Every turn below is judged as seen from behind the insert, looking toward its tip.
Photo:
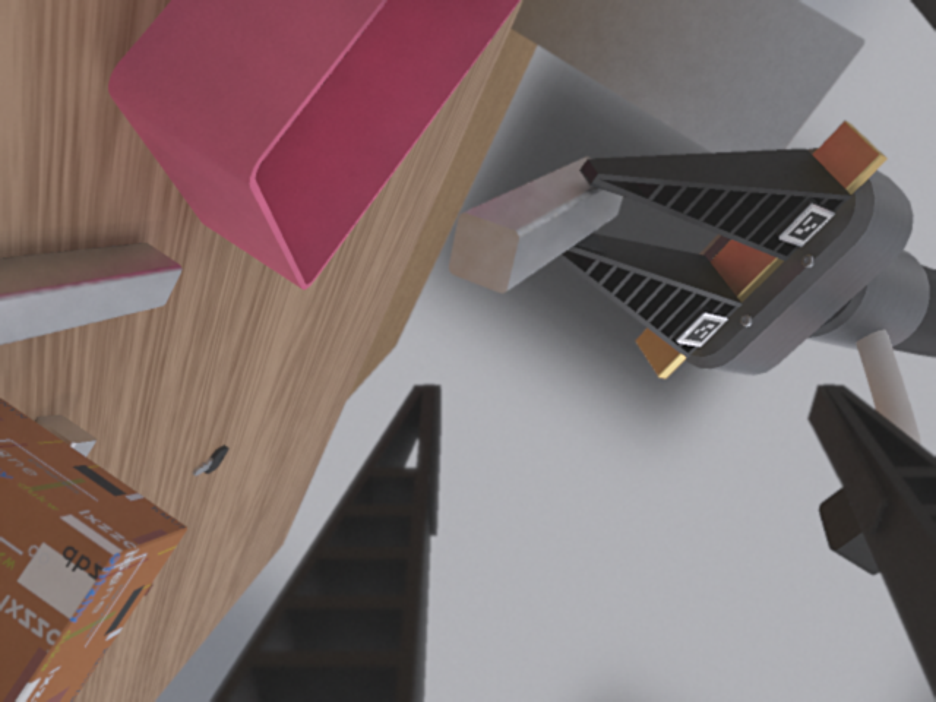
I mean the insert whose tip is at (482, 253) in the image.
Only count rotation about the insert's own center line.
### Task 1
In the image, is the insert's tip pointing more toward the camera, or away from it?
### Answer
Toward

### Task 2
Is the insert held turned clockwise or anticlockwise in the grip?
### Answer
Clockwise
